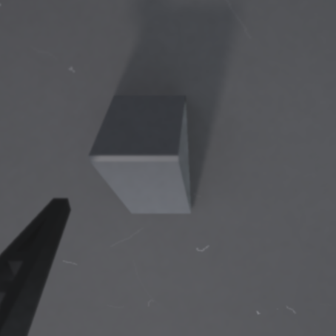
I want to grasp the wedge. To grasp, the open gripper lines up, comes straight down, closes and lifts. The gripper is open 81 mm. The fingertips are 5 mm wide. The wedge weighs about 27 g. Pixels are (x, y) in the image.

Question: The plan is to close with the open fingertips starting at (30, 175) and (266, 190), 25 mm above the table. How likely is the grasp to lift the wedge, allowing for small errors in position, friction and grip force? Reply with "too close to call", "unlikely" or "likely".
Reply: too close to call
